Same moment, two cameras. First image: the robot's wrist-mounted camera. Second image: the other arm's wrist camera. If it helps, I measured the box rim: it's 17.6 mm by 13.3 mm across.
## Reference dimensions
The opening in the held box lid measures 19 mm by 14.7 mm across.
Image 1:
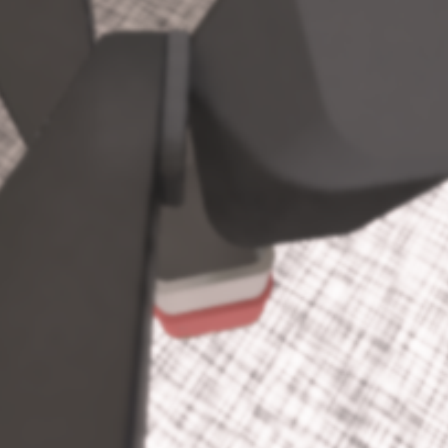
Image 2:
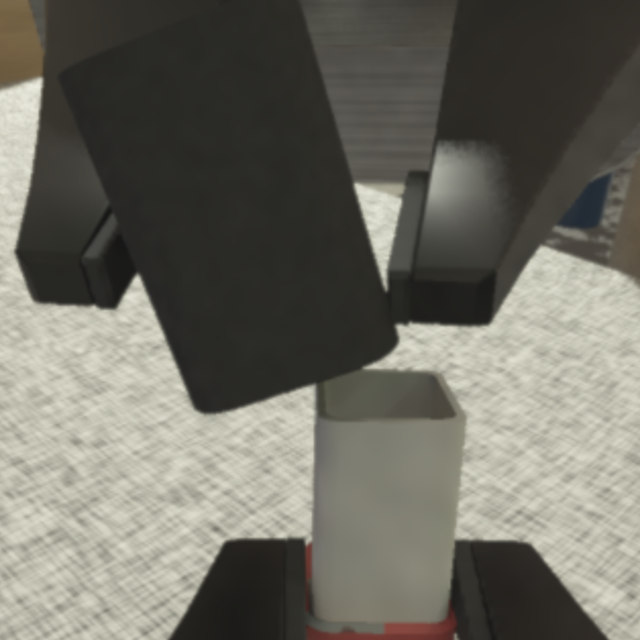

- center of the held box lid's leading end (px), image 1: (273, 130)
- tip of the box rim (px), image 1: (196, 195)
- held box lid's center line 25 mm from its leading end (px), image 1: (396, 18)
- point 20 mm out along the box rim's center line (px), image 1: (191, 143)
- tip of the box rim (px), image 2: (385, 393)
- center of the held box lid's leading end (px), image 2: (296, 353)
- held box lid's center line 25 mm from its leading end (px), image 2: (193, 59)
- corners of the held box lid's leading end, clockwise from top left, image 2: (215, 352), (381, 296), (406, 355), (189, 426)
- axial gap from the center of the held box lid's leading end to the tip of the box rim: 4.7 mm
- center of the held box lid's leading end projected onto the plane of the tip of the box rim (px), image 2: (296, 403)
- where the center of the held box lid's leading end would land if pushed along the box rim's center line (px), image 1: (271, 143)

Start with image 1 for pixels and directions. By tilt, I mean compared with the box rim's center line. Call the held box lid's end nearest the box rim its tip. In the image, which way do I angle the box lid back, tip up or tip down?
Tip up

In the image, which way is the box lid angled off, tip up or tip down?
Tip down

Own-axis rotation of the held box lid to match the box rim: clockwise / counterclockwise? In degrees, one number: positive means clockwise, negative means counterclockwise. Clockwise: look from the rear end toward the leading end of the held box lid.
-0.1

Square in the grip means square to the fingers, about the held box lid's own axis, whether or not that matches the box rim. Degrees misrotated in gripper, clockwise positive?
-12.3°

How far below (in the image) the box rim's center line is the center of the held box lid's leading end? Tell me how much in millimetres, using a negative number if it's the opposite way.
-5.4

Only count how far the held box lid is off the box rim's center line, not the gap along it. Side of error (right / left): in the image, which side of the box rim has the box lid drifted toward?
Right

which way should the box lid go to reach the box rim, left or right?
left

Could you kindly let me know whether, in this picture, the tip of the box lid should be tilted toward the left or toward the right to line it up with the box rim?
The tip should be tilted toward the right.

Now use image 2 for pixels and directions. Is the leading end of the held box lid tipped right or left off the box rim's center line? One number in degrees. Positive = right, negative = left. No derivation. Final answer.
+19.6

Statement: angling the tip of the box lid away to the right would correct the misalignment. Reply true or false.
false

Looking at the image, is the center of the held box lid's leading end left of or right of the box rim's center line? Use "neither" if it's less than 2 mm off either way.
left

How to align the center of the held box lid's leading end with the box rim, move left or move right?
right
